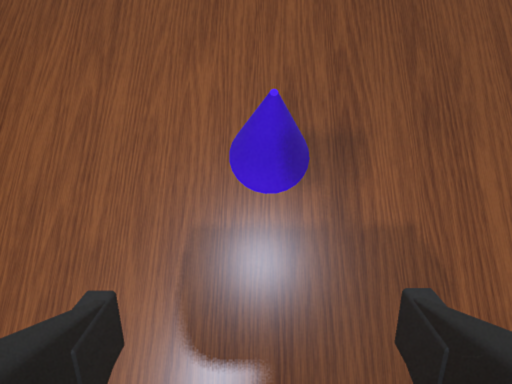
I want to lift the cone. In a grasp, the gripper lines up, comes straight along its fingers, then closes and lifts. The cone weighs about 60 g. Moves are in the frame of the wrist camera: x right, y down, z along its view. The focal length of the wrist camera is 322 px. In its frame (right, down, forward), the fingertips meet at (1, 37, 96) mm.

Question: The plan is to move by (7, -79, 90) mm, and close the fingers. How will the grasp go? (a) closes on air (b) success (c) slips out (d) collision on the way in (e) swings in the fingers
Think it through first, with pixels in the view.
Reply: Open fingertips: (198, 120) and (340, 119)
Their height above the table: 44 mm
Way in: clear.
The fingers overlap it by 24 mm from their tips.
Width at the pads: 26 mm
Once gripped, the pads press on it about 25° from head-on.
Weight: about 60 g
Center of mass: (270, 142)
The pads can hold that.
Answer: b
